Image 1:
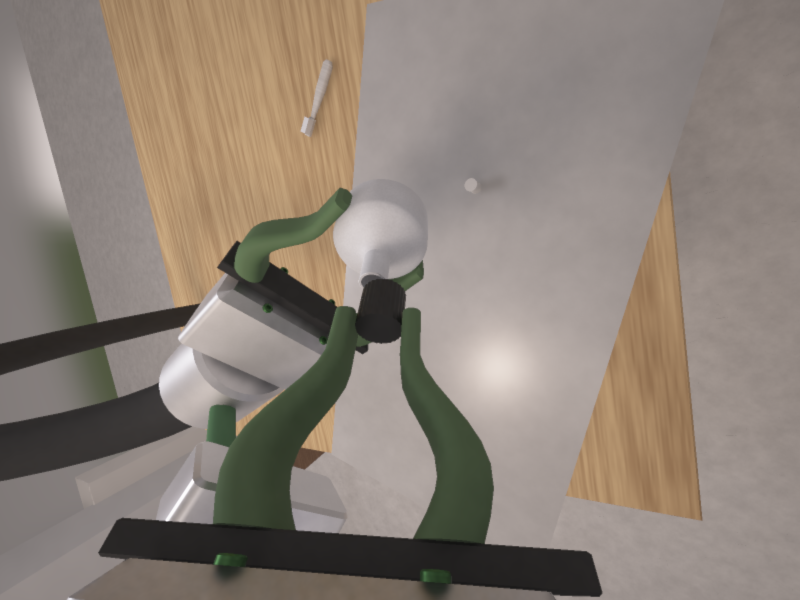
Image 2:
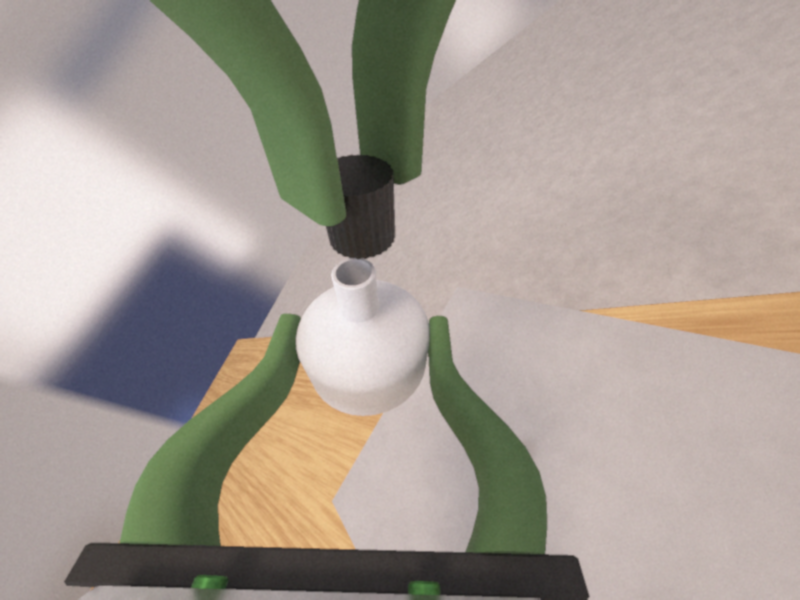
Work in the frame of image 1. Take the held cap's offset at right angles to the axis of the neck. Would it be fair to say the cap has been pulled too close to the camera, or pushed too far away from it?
pulled
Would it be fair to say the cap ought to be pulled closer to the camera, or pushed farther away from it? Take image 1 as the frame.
pushed
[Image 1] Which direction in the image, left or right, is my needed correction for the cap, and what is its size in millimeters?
Left, 5.1 mm
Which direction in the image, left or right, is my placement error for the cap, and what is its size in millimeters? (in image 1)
Right, 5.1 mm
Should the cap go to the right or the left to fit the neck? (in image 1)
It should go to the left.
